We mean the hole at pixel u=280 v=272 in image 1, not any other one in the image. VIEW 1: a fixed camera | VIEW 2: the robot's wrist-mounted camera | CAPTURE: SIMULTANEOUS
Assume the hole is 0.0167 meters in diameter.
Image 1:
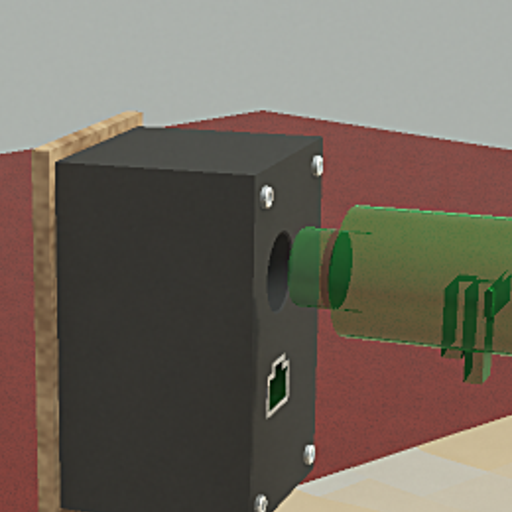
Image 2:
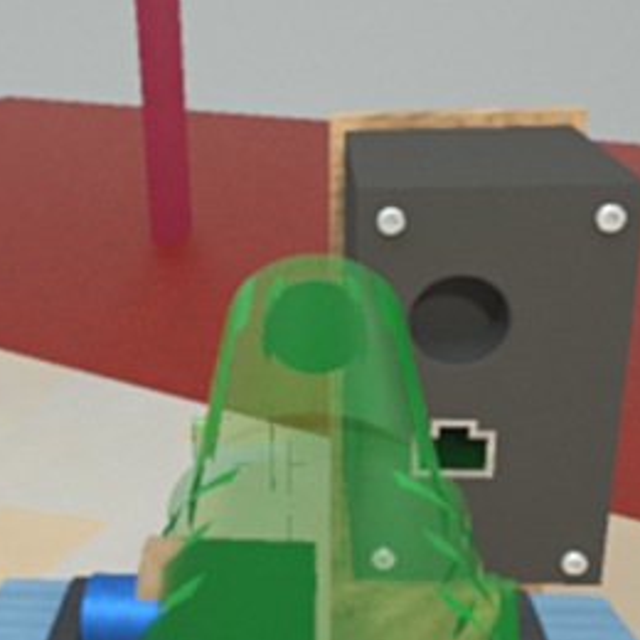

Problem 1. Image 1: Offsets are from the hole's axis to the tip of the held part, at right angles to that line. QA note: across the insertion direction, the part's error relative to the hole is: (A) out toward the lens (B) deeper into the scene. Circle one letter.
A
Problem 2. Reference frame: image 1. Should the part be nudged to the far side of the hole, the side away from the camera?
Yes
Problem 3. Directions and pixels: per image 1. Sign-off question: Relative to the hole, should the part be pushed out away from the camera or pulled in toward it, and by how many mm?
Out away from the camera, 25.9 mm
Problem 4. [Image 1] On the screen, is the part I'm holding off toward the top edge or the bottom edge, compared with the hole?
top
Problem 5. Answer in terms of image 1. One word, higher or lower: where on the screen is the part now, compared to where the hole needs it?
higher
